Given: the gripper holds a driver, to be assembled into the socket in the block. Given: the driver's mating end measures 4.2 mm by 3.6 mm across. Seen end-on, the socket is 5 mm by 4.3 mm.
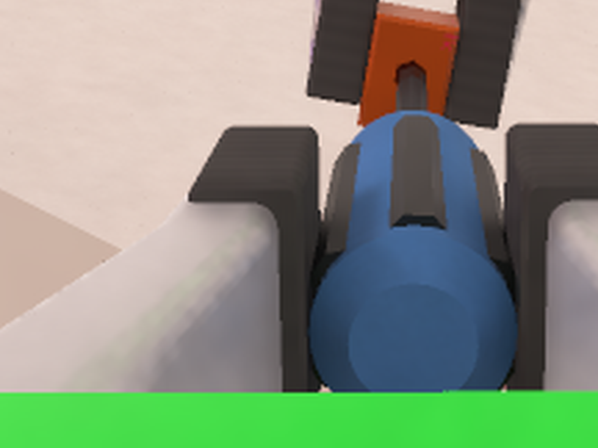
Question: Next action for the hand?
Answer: It's lined up and straight, so push it straight in.
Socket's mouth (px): (410, 76)
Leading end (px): (411, 80)
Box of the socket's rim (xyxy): [394, 60, 426, 92]
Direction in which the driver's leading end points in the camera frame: [0.04, -0.30, 0.95]
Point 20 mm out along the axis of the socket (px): (410, 100)
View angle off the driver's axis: 9°
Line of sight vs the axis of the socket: 9°
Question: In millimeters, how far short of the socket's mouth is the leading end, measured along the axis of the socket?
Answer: Can't tell exactly when looking along the axis: probably 0 to 19 mm. A side view would settle it.
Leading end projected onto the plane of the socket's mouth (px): (411, 76)
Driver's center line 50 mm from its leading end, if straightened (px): (412, 151)
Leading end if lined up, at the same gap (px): (410, 80)
